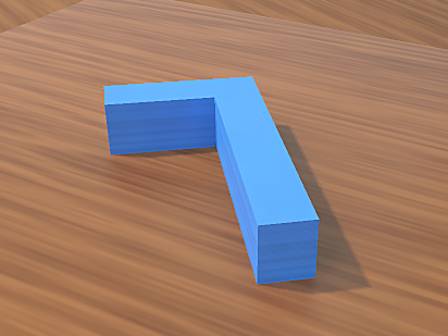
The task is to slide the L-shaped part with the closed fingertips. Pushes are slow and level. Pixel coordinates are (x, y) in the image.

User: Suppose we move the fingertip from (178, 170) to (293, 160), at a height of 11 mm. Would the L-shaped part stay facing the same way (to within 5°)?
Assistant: No.
